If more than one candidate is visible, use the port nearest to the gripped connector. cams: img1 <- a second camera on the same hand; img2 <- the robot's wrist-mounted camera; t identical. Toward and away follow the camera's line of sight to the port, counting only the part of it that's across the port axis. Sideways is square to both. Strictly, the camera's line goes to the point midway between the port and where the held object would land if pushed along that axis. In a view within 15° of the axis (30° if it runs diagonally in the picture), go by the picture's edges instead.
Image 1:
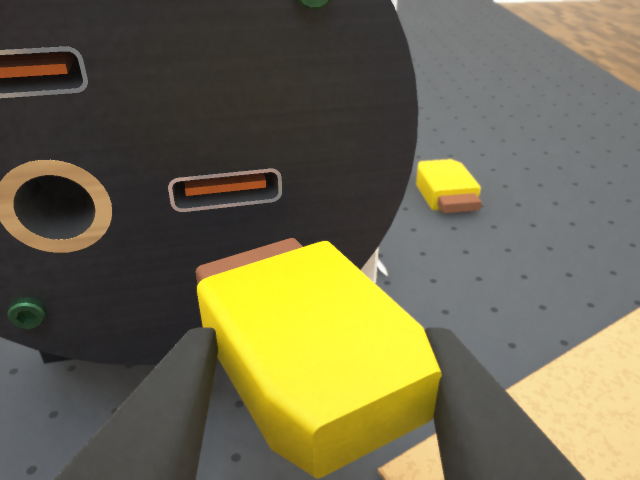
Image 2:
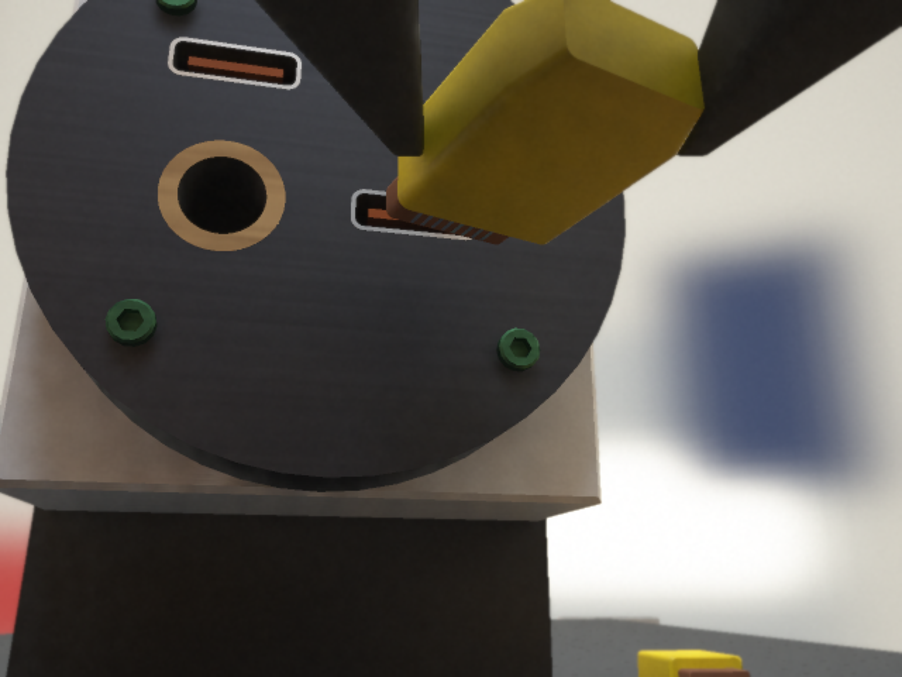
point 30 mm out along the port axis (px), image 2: [465, 90]

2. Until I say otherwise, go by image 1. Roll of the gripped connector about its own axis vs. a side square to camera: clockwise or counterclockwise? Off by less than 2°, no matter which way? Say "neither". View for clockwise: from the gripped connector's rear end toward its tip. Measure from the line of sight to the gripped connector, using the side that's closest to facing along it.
clockwise
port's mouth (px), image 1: [226, 190]
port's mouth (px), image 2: [415, 215]

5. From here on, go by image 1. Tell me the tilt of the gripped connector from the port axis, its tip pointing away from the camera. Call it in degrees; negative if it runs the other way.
0.9

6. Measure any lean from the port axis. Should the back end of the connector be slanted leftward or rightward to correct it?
It should be slanted leftward.

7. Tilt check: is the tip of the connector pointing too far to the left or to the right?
left
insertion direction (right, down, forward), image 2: [-0.22, 0.30, 0.93]

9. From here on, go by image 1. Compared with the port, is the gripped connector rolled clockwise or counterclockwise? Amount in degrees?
0.0°
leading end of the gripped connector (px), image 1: [248, 262]
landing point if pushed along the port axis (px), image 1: [239, 220]
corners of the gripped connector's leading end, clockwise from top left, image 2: [385, 184], [499, 216], [500, 247], [385, 217]
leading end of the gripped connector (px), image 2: [445, 216]
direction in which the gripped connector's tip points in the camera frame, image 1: [-0.49, -0.46, 0.74]
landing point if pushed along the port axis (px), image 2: [426, 255]
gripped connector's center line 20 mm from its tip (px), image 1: [310, 339]
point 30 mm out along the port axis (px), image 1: [247, 308]
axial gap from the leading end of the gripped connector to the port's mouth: 12 mm
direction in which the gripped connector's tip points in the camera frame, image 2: [-0.49, 0.30, 0.81]
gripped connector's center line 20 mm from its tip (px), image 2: [537, 135]

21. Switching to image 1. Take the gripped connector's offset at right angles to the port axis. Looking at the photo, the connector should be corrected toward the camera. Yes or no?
Yes

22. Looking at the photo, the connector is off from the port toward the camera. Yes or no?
No

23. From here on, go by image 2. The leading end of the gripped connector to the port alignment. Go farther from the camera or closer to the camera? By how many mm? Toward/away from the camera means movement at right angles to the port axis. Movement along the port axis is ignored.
5 mm farther

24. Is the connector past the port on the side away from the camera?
No
